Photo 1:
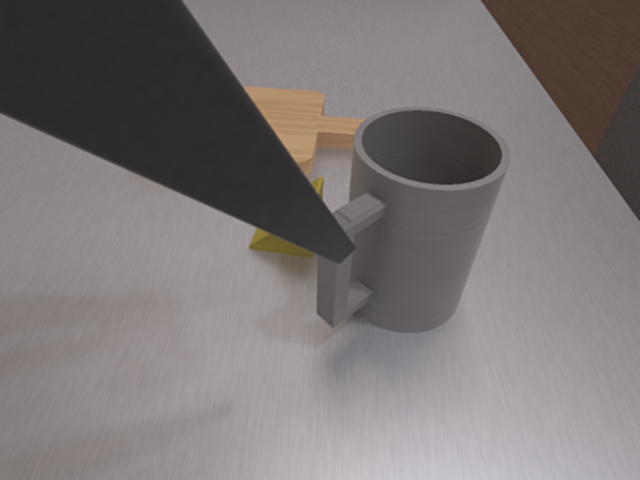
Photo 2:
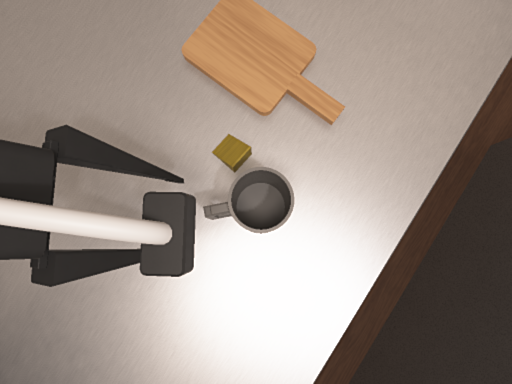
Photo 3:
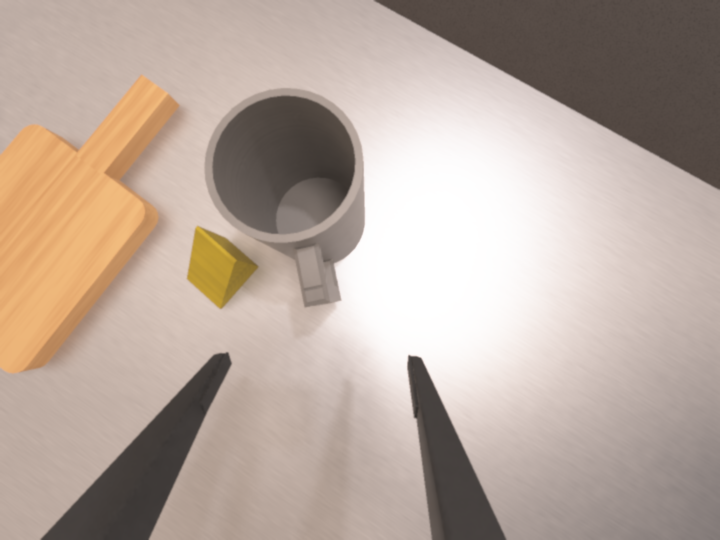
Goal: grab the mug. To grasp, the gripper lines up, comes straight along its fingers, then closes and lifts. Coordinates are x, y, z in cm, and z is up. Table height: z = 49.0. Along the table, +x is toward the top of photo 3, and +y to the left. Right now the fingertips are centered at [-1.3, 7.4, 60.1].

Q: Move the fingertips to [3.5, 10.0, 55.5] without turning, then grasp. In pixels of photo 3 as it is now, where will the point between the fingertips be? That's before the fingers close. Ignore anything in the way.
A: [283, 247]

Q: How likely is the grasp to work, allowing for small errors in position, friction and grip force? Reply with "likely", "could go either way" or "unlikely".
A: likely

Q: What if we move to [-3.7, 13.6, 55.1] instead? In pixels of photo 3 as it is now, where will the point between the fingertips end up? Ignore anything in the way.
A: [212, 387]

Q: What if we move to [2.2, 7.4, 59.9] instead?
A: [320, 261]

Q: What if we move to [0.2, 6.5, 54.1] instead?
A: [352, 308]

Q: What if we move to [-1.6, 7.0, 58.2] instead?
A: [335, 358]

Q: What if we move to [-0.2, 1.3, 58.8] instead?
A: [477, 323]

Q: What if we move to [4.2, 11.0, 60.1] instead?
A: [224, 208]

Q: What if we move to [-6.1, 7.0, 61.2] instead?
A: [321, 526]

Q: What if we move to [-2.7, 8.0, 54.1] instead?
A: [324, 363]
